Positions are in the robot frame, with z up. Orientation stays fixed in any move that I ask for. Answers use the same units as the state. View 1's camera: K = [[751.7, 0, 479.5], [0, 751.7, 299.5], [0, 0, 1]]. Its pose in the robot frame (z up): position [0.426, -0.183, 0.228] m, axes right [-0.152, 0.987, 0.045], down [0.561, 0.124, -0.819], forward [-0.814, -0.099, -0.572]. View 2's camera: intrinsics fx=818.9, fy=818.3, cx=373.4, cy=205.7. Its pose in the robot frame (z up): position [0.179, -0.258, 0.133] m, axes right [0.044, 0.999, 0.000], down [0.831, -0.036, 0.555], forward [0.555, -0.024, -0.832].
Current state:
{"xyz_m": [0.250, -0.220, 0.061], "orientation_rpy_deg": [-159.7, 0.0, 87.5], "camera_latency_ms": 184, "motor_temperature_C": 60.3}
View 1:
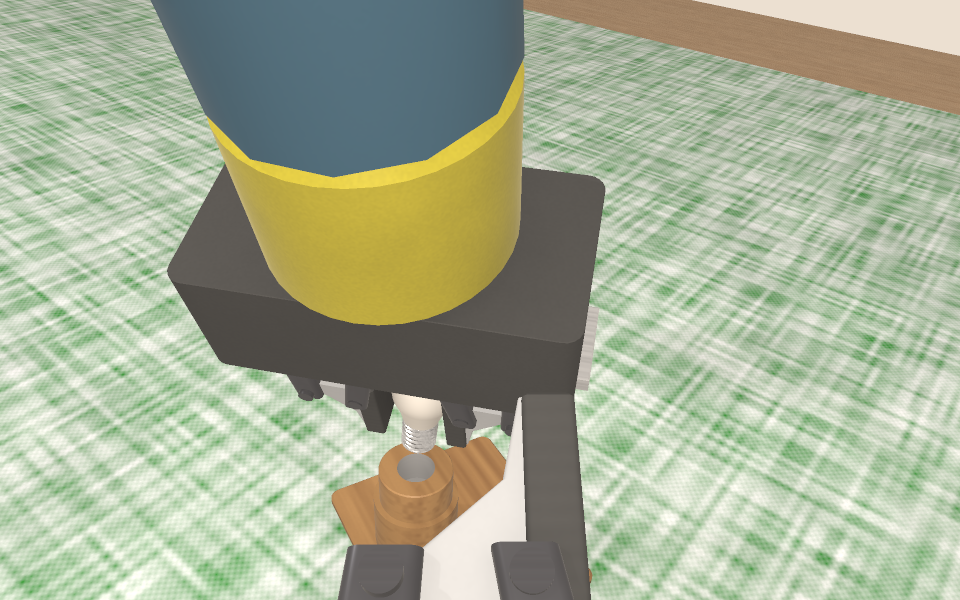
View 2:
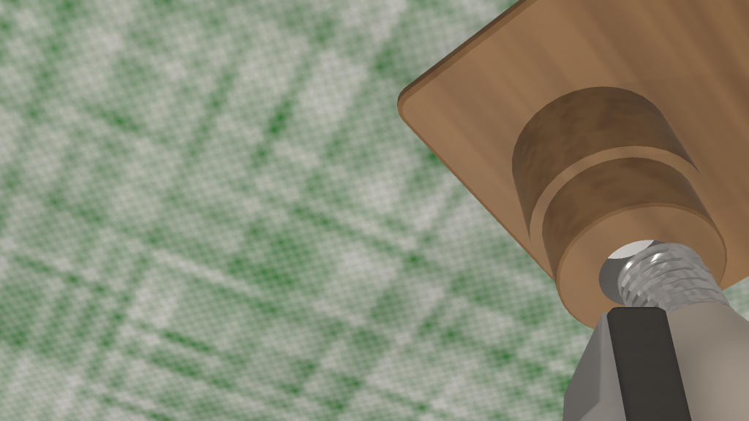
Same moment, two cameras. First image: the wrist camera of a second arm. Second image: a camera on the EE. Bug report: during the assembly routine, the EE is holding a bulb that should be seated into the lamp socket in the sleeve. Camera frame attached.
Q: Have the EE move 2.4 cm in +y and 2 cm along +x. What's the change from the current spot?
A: [0.020, 0.024, 0.000]
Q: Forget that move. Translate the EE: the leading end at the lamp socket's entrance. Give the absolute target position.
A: [0.256, -0.220, 0.054]
